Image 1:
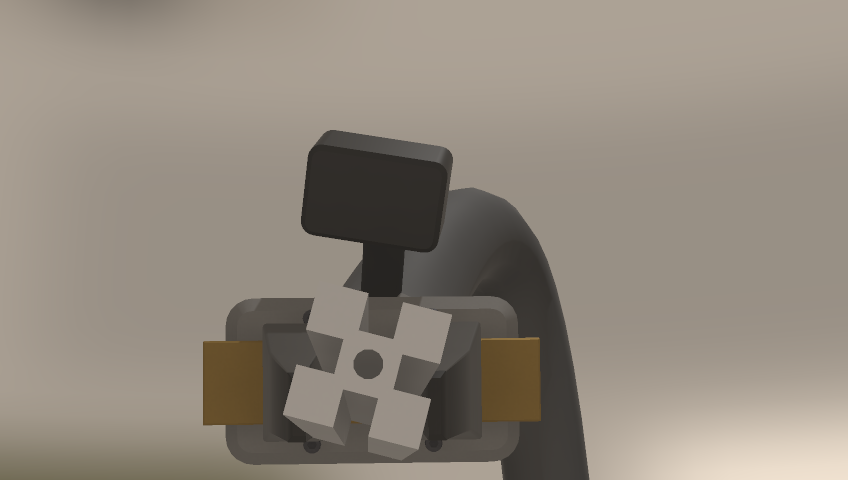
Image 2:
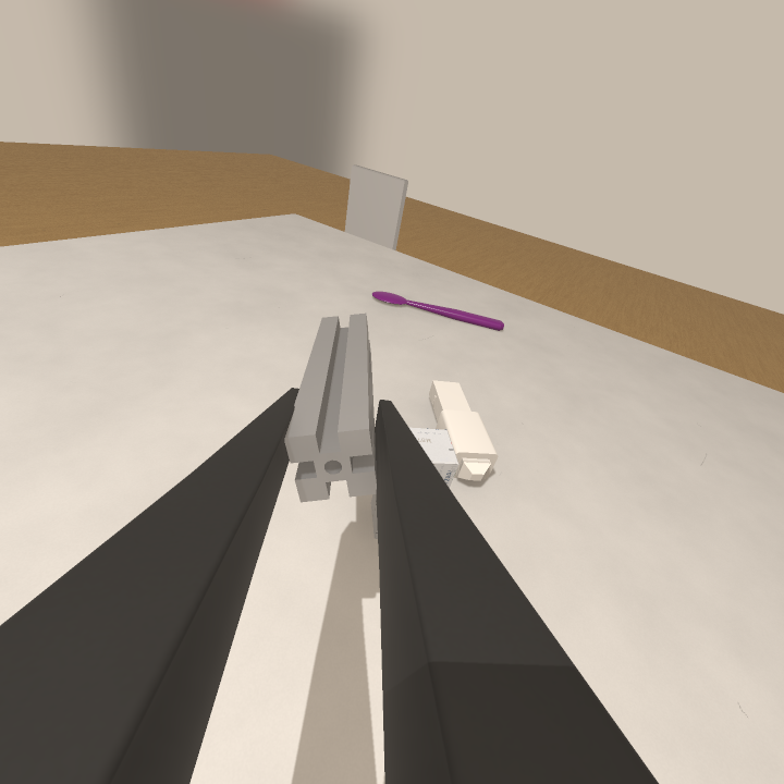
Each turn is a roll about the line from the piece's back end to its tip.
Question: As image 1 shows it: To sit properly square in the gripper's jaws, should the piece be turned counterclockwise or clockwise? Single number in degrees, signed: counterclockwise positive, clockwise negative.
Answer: +15
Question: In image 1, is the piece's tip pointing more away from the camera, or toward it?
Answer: toward
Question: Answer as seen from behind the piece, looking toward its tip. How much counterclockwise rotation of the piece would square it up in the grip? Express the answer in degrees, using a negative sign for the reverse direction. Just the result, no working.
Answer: -15
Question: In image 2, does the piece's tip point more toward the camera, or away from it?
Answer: away
